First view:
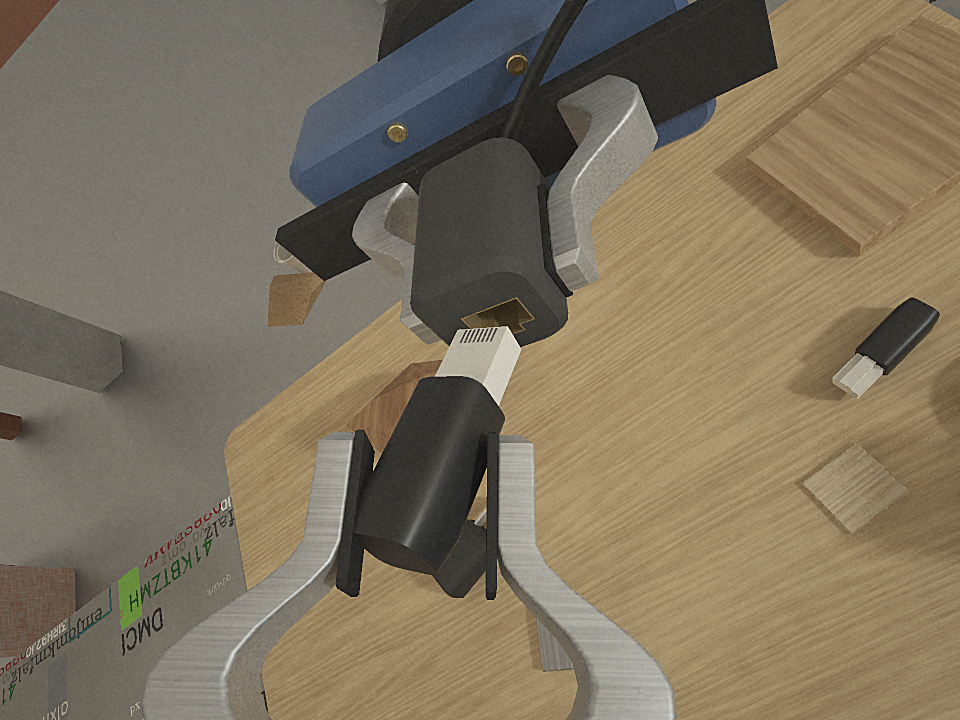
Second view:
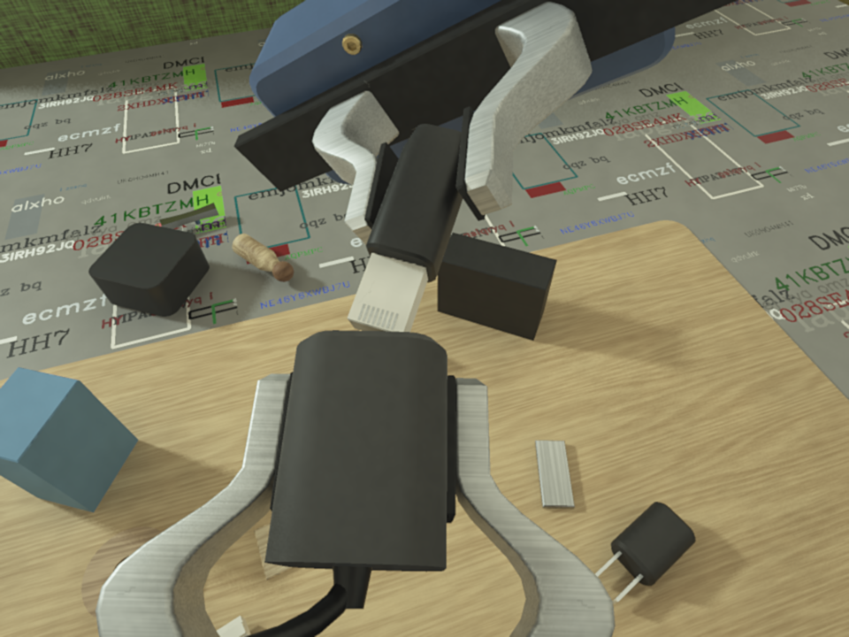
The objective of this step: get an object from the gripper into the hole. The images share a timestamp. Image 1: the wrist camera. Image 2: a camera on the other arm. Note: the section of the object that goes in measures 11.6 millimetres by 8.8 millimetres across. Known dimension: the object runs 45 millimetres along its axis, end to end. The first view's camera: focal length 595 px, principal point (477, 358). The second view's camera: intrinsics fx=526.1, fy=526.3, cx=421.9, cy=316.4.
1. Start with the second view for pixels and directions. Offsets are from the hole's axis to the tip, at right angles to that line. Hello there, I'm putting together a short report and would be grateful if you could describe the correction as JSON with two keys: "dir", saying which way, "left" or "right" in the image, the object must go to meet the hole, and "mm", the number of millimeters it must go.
{"dir": "left", "mm": 1}
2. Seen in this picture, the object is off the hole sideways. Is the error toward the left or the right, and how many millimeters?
Toward the right, 1 mm
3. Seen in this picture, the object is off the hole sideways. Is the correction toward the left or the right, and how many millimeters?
Toward the left, 1 mm
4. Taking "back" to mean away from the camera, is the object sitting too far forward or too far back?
too far forward
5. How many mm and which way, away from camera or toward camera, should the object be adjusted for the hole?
1 mm away from the camera.
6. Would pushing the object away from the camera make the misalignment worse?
No
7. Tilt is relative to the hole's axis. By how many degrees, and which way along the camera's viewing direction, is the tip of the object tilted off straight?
13° away from the camera
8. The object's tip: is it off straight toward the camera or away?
Away, by 13°.
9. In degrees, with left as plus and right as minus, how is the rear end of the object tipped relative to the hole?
-15°
